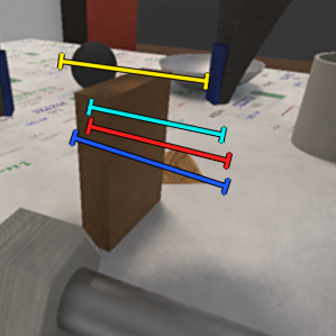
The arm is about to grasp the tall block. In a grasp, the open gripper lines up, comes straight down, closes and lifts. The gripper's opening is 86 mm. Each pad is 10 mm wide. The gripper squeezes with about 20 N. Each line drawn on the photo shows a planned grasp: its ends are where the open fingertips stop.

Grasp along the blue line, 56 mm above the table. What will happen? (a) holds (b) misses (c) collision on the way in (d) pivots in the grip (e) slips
a
